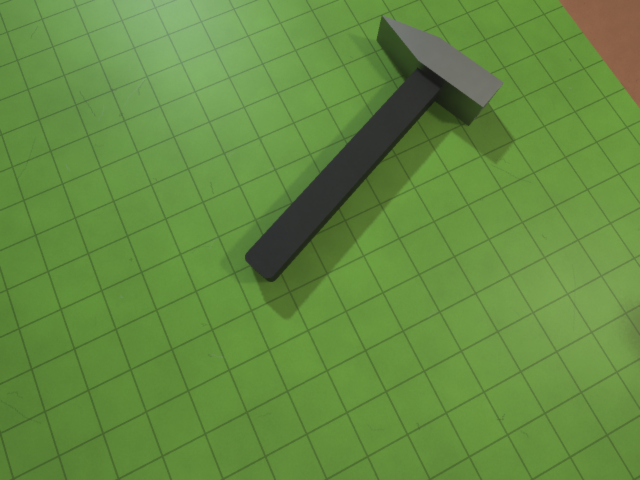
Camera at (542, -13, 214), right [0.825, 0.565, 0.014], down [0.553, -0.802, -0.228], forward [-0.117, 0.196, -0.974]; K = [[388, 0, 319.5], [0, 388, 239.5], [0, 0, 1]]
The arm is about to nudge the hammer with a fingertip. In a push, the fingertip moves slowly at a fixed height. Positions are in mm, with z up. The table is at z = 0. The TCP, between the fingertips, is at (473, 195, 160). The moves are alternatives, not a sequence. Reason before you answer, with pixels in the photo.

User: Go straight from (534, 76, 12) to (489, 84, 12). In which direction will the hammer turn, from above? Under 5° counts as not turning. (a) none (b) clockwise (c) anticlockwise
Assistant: Center of mass: (431, 83)
Path: (394, 185) to (334, 132)
Looking along the push, its line passes 65 mm left of the center of mass.
Pushing on the left turns it clockwise.
Answer: b

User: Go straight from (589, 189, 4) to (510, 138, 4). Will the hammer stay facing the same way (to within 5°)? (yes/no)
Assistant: Center of mass: (431, 83)
Path: (562, 96) to (410, 91)
Looking along the push, its line passes 2 mm left of the center of mass.
The fingertip meets that side 51° from head-on, so it slides along it, and the force ends up left of the center of mass.
That turns it clockwise.
Answer: no

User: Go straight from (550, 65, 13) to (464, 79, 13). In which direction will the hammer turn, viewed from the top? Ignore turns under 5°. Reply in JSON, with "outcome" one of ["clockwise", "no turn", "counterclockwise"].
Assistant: Center of mass: (431, 83)
Path: (407, 217) to (293, 116)
Looking along the push, its line passes 74 mm left of the center of mass.
Pushing on the left turns it clockwise.
Answer: {"outcome": "clockwise"}
